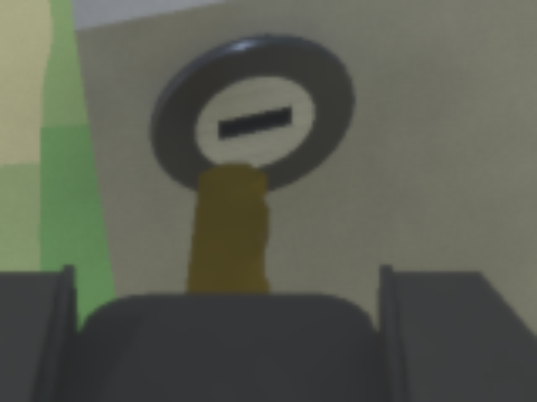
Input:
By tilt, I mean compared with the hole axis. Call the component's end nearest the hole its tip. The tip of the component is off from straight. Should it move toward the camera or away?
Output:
toward

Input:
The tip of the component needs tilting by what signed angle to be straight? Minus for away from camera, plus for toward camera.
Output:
+28.1°

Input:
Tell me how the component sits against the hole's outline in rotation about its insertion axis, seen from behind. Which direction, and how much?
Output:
Clockwise, 5.9 degrees

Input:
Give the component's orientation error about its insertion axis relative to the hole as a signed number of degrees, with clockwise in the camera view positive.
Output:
5.9°

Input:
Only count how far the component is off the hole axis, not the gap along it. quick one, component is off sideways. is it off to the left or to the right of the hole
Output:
to the left

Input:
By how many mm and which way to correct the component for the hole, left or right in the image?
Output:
3.6 mm right

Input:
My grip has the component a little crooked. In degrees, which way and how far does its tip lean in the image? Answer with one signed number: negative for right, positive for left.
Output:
-6.3°

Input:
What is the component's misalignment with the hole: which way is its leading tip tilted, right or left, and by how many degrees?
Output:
Right, 6.3 degrees

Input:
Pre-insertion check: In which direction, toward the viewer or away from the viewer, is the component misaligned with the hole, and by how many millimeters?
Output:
Away from the viewer, 3.0 mm
